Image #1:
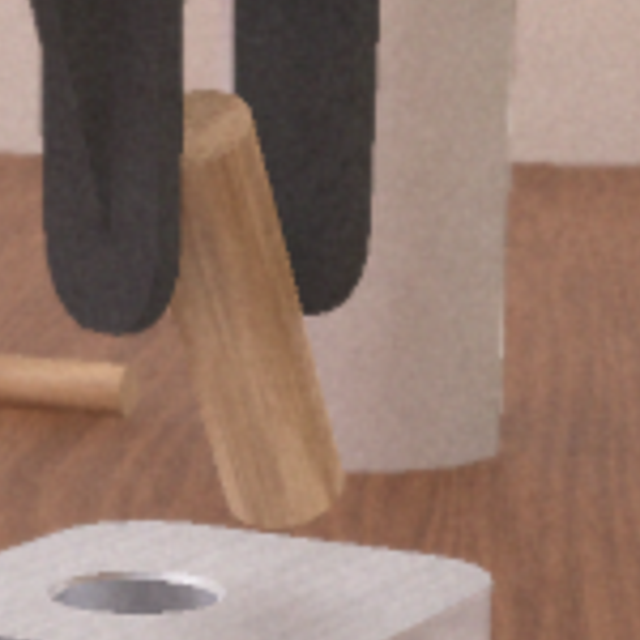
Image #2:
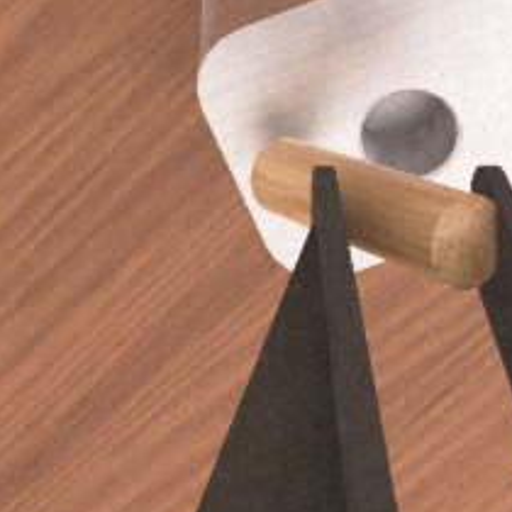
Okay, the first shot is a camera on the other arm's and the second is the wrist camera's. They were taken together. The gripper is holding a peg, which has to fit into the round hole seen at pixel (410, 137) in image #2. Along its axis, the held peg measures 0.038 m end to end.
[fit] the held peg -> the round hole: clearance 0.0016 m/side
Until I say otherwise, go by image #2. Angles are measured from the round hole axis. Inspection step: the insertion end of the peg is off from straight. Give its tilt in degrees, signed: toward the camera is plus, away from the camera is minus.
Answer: -9°
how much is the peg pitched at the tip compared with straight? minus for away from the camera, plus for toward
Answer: -9°
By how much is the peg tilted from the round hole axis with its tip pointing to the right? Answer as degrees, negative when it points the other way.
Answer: -32
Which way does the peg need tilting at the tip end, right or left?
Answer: Right
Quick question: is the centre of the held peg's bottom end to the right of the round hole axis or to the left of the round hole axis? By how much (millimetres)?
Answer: left, 18 mm
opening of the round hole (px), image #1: (136, 591)
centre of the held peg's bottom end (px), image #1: (285, 486)
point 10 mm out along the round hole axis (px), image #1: (136, 472)
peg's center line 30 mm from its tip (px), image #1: (208, 211)
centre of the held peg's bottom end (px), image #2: (283, 175)
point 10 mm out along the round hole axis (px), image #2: (421, 172)
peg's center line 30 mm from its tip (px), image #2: (423, 226)
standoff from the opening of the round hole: 6 mm
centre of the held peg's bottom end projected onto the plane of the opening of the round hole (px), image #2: (281, 153)
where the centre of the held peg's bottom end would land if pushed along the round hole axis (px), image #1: (284, 557)
